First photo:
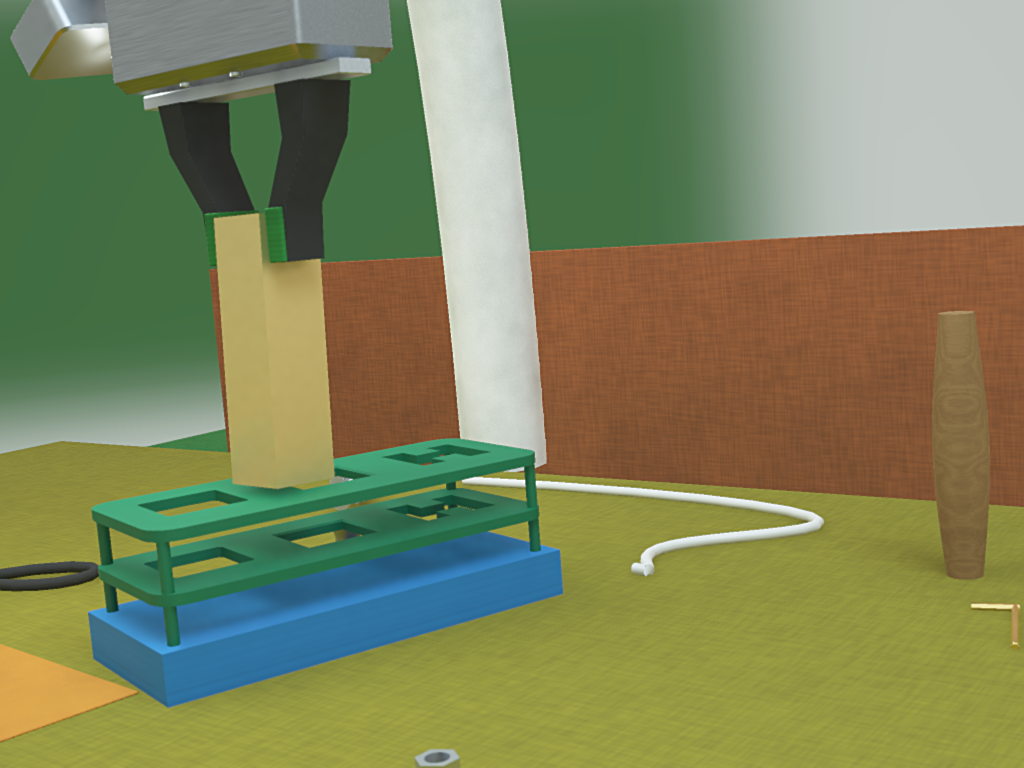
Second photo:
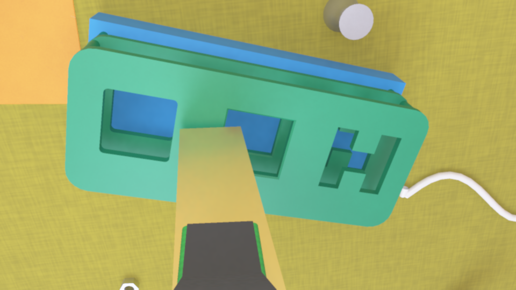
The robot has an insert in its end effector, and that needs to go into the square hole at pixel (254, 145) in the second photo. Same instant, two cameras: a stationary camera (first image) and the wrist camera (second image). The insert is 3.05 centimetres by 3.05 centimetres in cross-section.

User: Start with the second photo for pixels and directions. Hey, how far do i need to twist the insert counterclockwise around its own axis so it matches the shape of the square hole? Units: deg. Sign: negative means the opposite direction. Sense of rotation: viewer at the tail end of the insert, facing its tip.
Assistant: -12
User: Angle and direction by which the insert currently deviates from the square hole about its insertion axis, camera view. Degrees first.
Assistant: 12° counterclockwise
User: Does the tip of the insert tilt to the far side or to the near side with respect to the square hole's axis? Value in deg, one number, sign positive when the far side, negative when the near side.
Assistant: 0
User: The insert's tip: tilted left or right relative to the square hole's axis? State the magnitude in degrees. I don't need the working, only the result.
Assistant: left, 3°
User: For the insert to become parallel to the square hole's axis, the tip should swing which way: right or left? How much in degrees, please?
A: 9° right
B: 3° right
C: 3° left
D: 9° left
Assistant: B
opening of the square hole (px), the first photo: (321, 477)
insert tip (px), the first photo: (283, 480)
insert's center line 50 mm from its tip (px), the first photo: (275, 363)
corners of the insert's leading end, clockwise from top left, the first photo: (232, 483), (289, 473), (334, 477), (277, 488)
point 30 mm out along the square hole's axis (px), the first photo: (315, 409)
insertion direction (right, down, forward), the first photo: [0.07, 0.99, 0.13]
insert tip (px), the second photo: (211, 154)
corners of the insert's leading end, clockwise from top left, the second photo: (179, 128), (240, 126), (240, 177), (183, 181)
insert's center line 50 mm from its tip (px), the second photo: (217, 210)
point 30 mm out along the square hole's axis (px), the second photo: (260, 175)
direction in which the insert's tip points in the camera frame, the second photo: [-0.15, -0.44, 0.88]
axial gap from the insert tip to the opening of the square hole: 0.0032 m
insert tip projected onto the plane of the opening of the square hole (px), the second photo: (211, 151)
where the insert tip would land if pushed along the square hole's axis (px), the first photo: (284, 487)
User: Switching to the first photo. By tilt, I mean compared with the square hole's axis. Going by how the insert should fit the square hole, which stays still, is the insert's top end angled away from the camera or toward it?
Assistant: The top end is angled 2 degrees away from the camera.
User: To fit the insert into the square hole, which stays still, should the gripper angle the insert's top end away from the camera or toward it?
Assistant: Angle the top end 2 degrees toward the camera.
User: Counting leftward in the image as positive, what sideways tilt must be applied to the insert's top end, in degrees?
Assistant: 2°
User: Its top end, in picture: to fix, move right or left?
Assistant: left
